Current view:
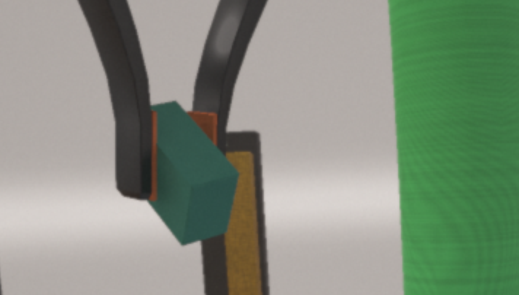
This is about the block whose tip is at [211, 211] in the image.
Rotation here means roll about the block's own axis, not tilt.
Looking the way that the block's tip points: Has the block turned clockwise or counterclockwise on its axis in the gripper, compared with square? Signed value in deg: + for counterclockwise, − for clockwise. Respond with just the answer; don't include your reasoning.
-15
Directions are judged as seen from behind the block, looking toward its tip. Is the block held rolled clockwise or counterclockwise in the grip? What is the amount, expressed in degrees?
clockwise, 15°
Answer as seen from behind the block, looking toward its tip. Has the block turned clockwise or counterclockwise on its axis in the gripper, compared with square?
clockwise
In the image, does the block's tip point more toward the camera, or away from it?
toward
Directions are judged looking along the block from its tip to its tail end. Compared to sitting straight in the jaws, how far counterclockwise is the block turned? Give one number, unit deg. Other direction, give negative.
+15
